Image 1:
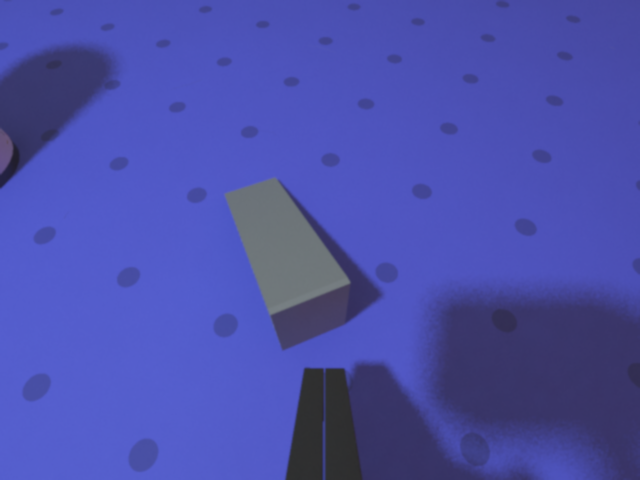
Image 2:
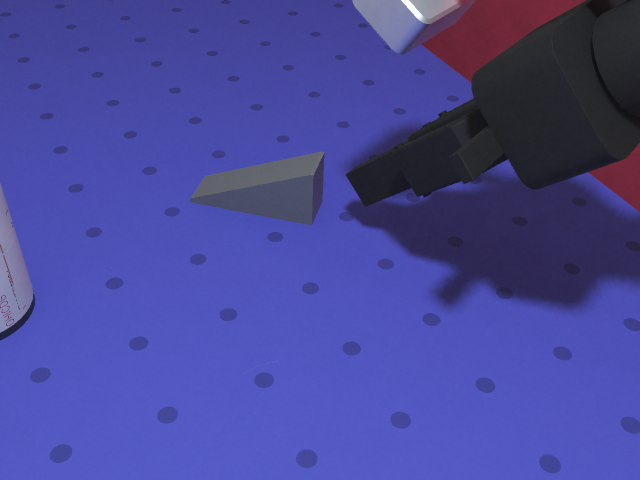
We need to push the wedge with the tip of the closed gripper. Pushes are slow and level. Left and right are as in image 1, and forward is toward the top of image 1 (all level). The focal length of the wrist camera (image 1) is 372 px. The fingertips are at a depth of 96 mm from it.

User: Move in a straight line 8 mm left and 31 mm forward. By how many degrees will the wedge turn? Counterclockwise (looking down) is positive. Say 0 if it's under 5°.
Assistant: 0

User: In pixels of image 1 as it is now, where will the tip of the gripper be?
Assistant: (296, 295)

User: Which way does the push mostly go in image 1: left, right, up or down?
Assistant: up

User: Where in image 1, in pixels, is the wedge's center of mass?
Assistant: (285, 261)

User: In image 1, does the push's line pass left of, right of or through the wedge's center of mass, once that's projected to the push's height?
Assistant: Through it

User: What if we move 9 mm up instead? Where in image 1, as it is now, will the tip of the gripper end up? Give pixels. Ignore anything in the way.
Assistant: (324, 398)

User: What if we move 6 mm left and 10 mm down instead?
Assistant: (301, 410)

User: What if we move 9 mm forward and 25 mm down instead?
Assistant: (322, 387)
